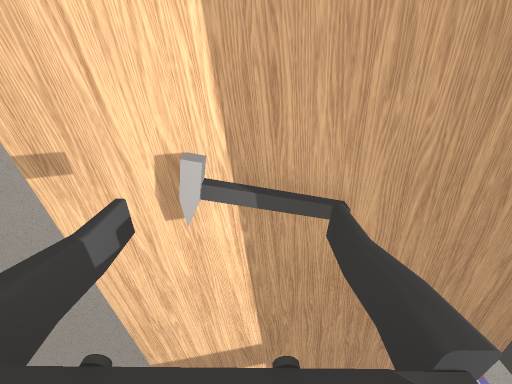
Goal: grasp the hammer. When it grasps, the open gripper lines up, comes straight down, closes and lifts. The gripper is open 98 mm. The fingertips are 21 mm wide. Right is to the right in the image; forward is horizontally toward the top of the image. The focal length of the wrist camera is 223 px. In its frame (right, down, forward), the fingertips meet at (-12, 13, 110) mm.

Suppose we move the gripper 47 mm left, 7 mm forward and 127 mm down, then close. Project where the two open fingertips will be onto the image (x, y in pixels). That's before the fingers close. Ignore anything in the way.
(144, 135) and (244, 138)

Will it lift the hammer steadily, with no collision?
No

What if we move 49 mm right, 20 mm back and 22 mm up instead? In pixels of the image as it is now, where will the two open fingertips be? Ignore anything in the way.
(228, 282) and (443, 285)

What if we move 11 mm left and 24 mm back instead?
(122, 253) and (302, 257)

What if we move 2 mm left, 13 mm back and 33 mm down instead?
(157, 203) and (308, 207)
